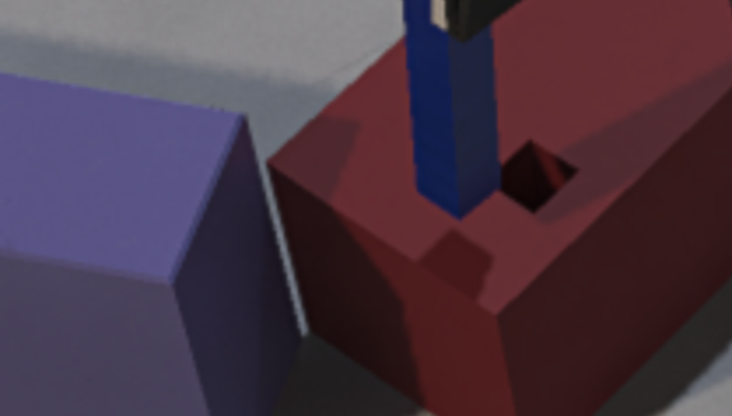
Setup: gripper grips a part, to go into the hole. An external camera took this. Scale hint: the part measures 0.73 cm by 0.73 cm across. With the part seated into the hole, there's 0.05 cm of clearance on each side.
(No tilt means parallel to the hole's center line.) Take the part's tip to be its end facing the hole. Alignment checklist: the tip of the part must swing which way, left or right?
right
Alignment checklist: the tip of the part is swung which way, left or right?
left
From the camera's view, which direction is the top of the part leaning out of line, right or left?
Right
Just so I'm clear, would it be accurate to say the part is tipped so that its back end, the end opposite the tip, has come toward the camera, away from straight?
No
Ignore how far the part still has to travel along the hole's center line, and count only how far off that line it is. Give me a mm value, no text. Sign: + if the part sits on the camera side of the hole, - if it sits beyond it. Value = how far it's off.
6.5
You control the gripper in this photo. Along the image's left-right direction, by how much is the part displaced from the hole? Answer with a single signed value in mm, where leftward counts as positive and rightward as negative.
+9.1 mm
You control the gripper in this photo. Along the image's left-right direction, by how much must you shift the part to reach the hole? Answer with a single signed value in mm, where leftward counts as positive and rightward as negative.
-9.1 mm
